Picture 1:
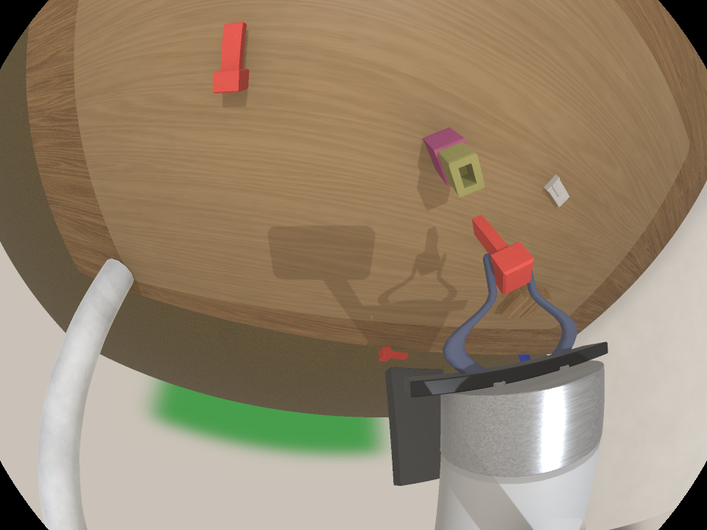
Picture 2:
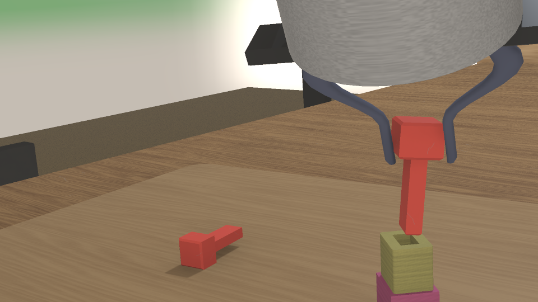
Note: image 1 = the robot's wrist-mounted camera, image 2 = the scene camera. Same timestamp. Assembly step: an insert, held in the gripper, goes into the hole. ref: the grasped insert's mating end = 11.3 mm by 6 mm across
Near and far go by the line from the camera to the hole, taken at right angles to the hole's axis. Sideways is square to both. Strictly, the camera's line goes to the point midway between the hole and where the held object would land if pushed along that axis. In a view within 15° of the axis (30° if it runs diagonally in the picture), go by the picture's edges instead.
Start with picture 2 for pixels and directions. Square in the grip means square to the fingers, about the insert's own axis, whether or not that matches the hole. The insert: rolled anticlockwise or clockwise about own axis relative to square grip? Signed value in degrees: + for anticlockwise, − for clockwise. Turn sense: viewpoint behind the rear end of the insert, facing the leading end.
21

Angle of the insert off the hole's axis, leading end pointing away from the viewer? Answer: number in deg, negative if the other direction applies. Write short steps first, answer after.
Leading end at (409, 230)
30 mm back along its center line: (416, 152)
If it were straight, that would be at (408, 152)
The difference has a component of 0.6 px away from the viewer
At about 0.64 px/mm, that's 0.6 / 0.64 = 0.9 mm
Its rear end leans asin(0.9 / 30) = 2° that way, so its leading end points toward the viewer
Answer: -2

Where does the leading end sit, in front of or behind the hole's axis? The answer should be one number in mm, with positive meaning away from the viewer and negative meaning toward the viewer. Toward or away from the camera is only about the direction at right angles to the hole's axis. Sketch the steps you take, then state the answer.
Picture 2: leading end at (409, 230), hole at (405, 239)
Picture 1: leading end at (477, 224), hole at (467, 176)
Let g be the gap along the axis, d the offset away from picture 2's camera, and s the offset to the right in picture 2
s ≈ 1.7 mm
In picture 2 it looks 3.0 mm out along the axis: 0.94 g + 0.34 d = 3.0
In picture 1 it looks 22.6 mm out along the axis: 0.57 g - 0.64 d + 0.51 s = 22.6
Solving: g = 11.7 mm, d = -23.5 mm
Answer: -23.5

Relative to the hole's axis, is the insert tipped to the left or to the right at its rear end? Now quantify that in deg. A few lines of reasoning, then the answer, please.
Leading end at (409, 230)
30 mm back along its center line: (416, 152)
If it were straight, that would be at (408, 152)
The difference has a component of 7.9 px to the right
At about 2.81 px/mm, that's 7.9 / 2.81 = 2.8 mm
Its rear end leans asin(2.8 / 30) = 5° that way, so its leading end points to the left
Answer: 5 degrees right
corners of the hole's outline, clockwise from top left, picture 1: (458, 168), (471, 163), (476, 183), (464, 188)
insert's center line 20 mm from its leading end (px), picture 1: (495, 247)
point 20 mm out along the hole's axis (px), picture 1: (484, 195)
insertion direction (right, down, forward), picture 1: [-0.02, -0.70, 0.71]
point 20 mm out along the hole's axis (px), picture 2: (404, 191)
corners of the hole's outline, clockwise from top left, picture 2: (392, 234), (410, 233), (419, 243), (400, 245)
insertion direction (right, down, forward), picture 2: [0.06, 0.97, 0.22]
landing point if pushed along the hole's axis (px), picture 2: (410, 260)
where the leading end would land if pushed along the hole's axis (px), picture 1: (469, 212)
